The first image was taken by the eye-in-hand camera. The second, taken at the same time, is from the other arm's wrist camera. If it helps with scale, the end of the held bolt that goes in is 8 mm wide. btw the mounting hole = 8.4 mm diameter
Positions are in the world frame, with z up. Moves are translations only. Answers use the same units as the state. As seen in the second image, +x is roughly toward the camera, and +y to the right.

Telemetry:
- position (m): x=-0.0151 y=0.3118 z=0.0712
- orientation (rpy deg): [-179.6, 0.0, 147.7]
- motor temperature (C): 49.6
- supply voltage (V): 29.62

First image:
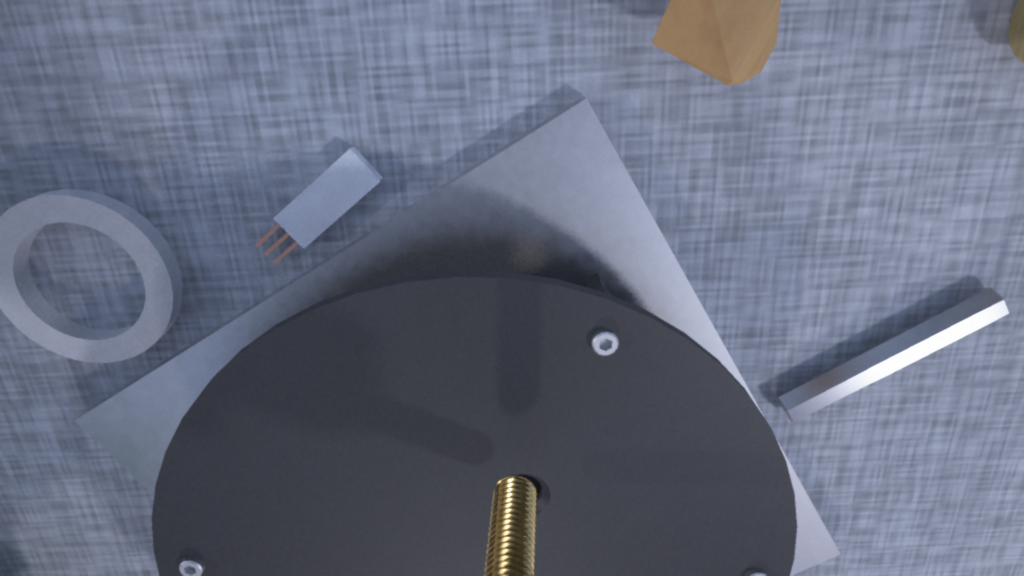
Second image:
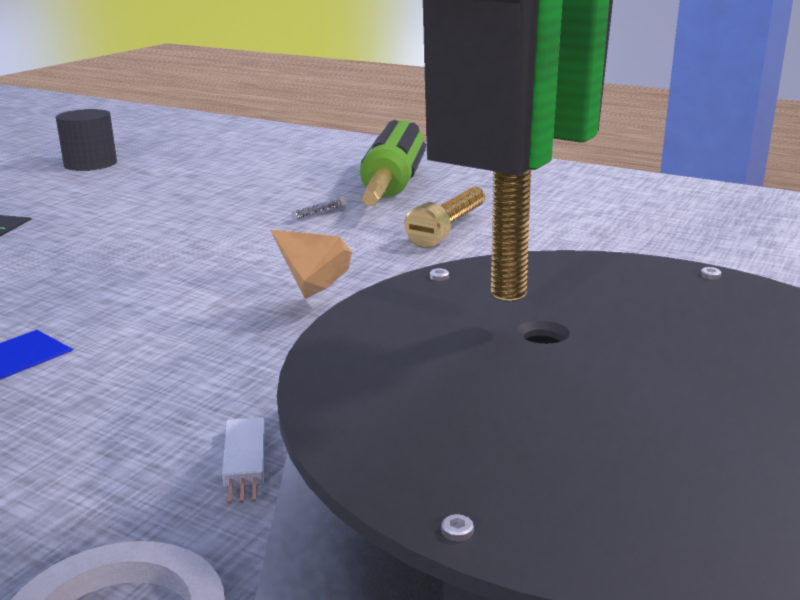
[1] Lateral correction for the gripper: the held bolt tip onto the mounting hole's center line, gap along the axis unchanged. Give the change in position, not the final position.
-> x=0.0029 y=0.0076 z=0.0000
